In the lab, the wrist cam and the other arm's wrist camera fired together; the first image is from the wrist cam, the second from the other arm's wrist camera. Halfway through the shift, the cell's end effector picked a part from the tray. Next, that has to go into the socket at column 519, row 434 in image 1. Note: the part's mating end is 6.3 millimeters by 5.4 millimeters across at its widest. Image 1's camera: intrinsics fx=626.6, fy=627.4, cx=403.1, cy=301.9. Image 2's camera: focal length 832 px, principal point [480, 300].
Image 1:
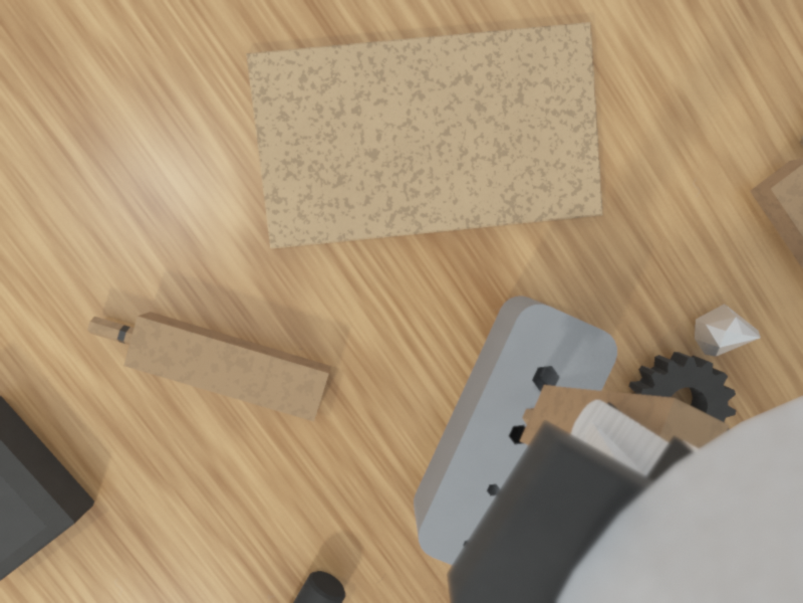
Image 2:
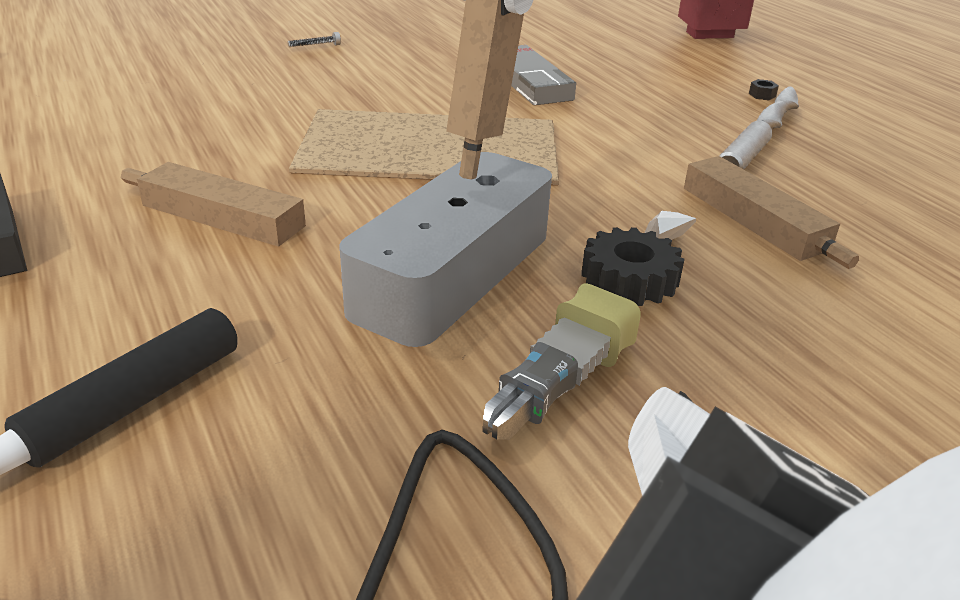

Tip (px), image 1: [531, 416]
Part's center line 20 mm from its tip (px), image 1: [555, 423]
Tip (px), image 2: [467, 176]
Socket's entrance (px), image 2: [457, 202]
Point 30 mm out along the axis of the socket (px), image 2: [459, 121]
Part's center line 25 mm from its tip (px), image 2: [479, 106]
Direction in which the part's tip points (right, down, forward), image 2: [-0.16, 0.90, 0.41]
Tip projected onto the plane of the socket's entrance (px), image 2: [467, 192]
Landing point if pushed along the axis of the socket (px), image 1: [526, 411]
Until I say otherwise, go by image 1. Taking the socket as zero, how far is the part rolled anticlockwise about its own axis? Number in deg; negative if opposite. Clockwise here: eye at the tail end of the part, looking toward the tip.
-3
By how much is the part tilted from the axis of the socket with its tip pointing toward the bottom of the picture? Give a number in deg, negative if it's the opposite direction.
12
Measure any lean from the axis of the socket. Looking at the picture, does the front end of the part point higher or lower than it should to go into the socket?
lower
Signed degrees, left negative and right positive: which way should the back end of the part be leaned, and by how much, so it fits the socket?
-6°
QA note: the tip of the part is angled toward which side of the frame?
Left
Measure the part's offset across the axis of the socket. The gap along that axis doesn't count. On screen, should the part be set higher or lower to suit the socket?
lower
